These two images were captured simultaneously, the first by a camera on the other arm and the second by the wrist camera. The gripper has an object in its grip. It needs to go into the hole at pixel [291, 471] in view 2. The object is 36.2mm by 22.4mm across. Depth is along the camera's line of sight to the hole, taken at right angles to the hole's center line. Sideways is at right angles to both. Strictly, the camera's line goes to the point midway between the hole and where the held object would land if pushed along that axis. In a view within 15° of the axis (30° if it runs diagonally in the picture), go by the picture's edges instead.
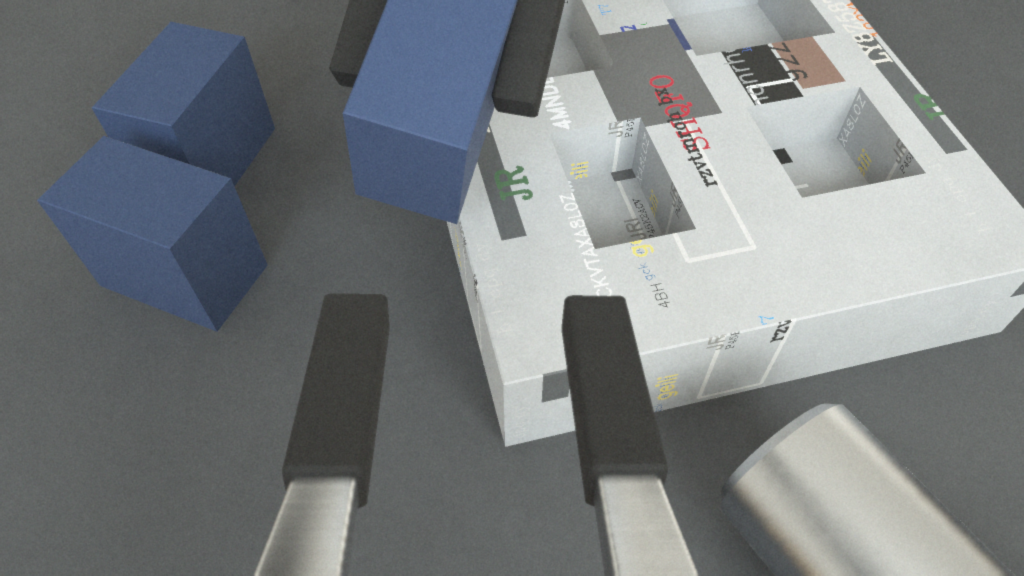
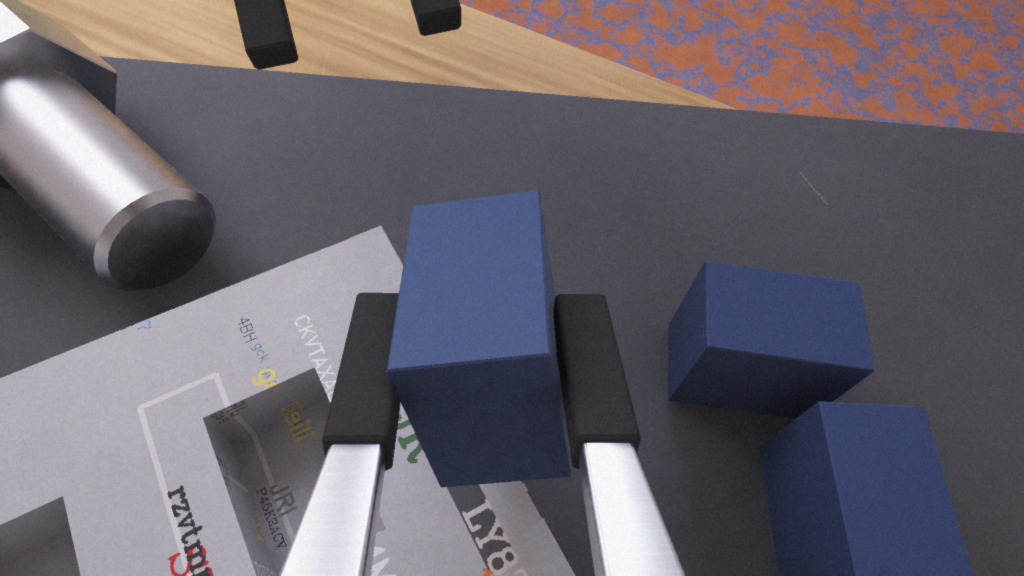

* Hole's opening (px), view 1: [619, 179]
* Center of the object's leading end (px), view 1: [431, 138]
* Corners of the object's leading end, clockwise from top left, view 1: [407, 57], [501, 86], [457, 225], [355, 194]
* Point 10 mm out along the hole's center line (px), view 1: [623, 148]
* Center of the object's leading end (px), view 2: [505, 395]
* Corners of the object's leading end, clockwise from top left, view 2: [452, 329], [558, 318], [571, 477], [441, 488]
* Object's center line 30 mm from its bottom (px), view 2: [475, 284]
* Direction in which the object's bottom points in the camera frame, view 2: [0.15, 0.69, 0.70]
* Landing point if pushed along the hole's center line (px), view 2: [502, 418]
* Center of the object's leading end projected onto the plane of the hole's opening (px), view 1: [436, 180]
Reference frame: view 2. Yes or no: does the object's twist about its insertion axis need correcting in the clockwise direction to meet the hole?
No
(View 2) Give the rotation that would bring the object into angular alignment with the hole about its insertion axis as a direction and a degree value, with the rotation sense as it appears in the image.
anticlockwise 27.9 deg
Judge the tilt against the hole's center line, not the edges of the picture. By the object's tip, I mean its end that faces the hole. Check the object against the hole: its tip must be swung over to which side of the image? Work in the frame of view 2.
Left
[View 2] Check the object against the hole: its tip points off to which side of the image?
Right
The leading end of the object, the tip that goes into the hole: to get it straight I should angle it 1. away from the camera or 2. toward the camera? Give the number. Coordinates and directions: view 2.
1
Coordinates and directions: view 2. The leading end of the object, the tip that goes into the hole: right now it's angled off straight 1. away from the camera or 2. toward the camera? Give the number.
2
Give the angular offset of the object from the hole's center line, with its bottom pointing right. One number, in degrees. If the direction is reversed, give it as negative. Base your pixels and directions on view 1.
-7.5
